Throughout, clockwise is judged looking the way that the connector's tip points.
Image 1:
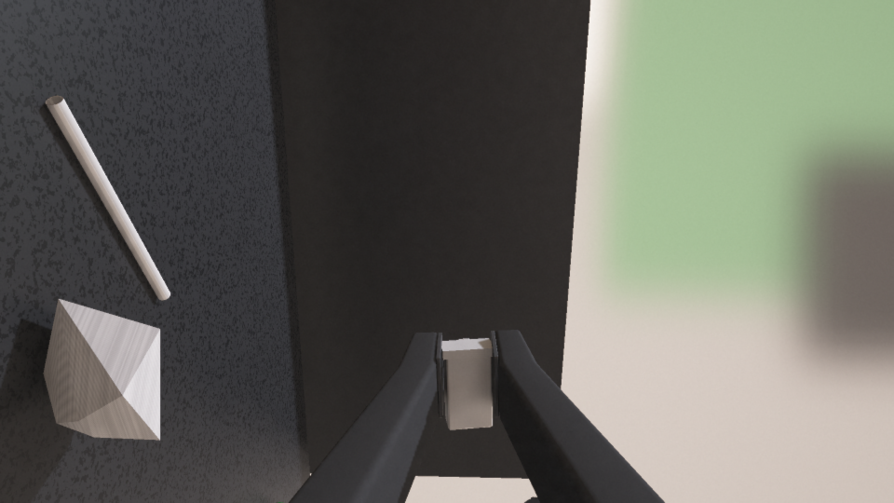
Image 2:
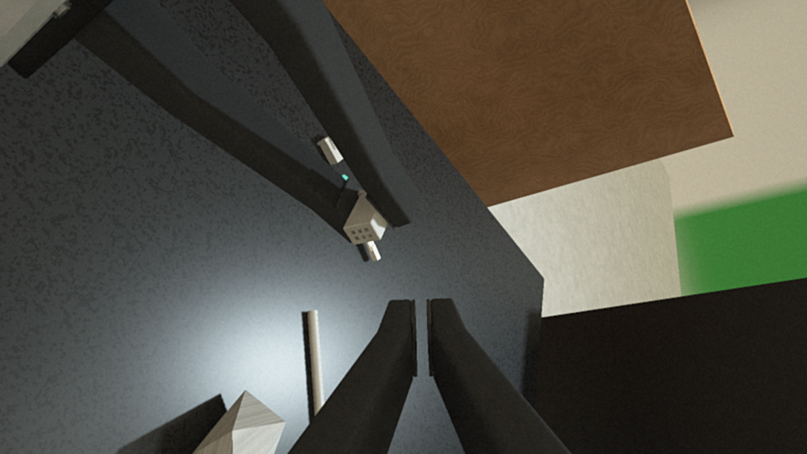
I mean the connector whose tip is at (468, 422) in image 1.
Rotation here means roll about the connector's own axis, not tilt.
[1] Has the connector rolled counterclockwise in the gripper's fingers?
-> Yes
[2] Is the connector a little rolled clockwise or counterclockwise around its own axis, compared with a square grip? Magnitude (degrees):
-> Counterclockwise, 8°
